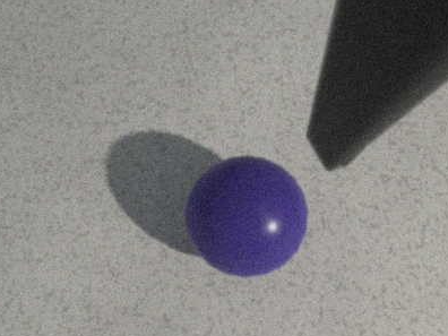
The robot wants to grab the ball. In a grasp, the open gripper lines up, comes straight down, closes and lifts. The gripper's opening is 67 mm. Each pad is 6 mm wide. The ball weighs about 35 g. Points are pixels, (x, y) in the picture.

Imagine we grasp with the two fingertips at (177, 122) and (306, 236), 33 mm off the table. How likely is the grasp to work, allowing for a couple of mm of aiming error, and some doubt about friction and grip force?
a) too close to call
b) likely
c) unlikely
a
